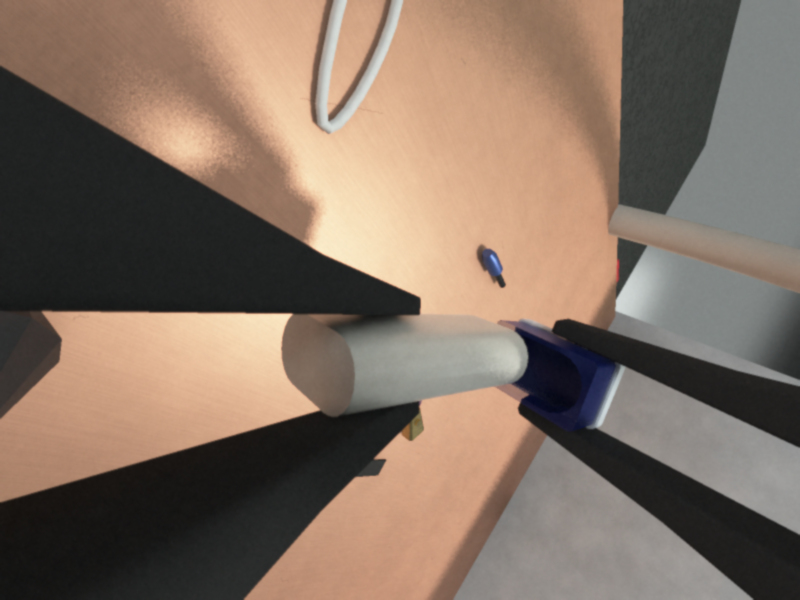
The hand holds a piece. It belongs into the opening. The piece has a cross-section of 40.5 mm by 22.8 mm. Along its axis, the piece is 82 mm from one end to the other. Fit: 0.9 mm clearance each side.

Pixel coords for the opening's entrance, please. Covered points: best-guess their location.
[531, 371]
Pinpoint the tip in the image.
[484, 347]
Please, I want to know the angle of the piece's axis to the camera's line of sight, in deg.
36°
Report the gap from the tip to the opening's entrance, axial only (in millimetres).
13.1 mm
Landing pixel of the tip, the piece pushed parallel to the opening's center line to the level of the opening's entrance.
[502, 347]
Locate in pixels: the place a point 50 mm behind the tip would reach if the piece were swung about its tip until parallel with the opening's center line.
[395, 348]
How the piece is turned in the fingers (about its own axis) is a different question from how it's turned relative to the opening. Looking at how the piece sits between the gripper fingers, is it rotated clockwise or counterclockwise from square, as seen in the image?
Clockwise
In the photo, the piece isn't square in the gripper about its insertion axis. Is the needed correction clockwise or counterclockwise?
Counterclockwise
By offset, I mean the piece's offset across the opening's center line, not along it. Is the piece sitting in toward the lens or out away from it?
out
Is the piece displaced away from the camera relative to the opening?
Yes
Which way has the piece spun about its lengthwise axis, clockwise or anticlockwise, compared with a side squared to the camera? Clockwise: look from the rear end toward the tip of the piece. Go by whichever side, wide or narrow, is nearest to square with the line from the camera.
clockwise
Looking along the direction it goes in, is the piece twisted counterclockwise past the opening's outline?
Yes.
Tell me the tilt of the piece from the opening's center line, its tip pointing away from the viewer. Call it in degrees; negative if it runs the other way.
0
